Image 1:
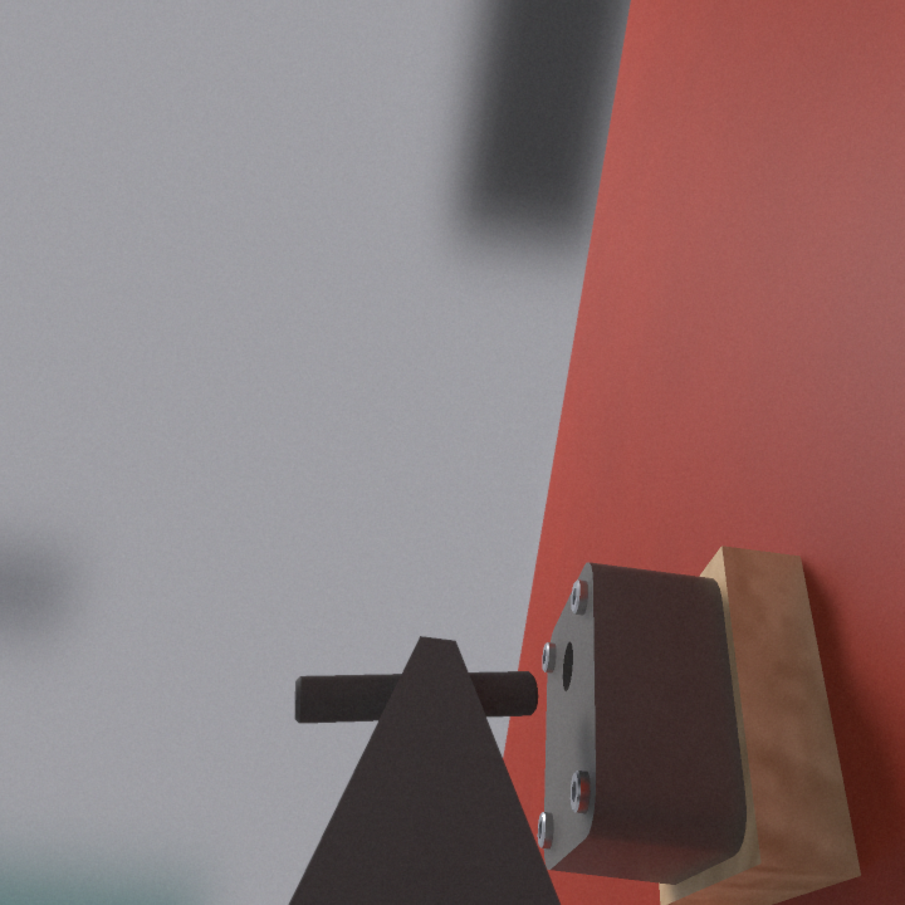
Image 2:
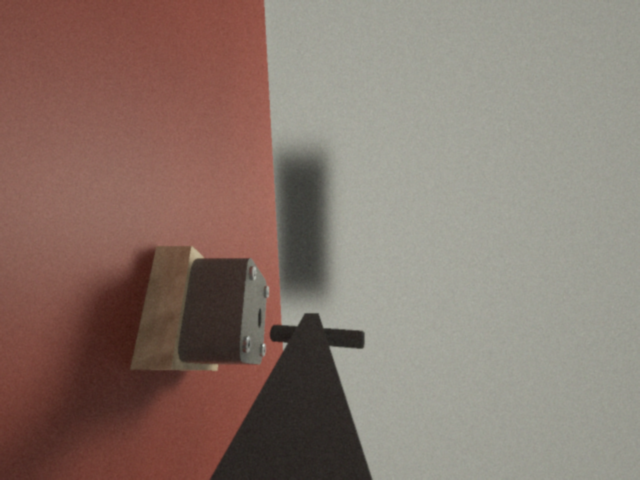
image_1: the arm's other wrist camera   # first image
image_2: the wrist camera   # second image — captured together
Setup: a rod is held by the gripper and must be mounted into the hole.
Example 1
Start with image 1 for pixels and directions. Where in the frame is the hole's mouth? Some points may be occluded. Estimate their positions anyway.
[567, 666]
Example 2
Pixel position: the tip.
[532, 693]
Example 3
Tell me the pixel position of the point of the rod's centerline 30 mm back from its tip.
[325, 698]
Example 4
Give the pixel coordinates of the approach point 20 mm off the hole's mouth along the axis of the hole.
[442, 650]
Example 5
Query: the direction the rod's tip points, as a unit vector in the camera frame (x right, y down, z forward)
[0.98, 0.04, 0.21]
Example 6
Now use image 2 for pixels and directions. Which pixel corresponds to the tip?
[272, 332]
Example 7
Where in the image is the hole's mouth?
[259, 318]
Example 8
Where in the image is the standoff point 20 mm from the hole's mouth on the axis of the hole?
[309, 317]
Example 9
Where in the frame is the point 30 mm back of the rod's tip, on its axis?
[352, 339]
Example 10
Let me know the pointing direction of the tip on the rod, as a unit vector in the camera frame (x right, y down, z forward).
[-0.98, -0.01, 0.22]
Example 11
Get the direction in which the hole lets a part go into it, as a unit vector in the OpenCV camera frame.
[-1.00, 0.01, 0.01]
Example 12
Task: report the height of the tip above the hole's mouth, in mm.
6.5 mm
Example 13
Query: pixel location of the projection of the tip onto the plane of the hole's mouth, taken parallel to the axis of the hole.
[254, 332]
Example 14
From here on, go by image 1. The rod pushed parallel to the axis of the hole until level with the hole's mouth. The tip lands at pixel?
[577, 698]
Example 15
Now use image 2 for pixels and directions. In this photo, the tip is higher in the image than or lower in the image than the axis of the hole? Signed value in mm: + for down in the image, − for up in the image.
5.5
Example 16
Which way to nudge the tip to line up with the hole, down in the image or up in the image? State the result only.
Up
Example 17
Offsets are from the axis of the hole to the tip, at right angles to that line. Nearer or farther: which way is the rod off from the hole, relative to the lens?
Nearer
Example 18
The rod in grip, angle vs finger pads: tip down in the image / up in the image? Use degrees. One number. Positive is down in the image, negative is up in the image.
2
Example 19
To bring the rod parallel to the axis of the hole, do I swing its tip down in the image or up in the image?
Down
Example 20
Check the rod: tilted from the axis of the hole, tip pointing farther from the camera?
Yes
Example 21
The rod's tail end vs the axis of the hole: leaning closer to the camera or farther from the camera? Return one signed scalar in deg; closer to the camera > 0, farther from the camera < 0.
11
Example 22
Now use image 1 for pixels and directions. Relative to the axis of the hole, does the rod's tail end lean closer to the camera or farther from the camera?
Closer
